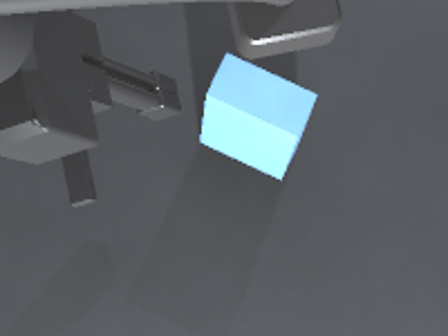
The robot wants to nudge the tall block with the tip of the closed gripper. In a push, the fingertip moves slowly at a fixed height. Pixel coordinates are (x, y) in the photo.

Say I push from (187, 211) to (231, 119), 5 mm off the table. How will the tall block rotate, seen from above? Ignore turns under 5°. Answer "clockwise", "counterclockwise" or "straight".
clockwise

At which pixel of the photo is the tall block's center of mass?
(255, 119)

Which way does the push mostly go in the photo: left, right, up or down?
up
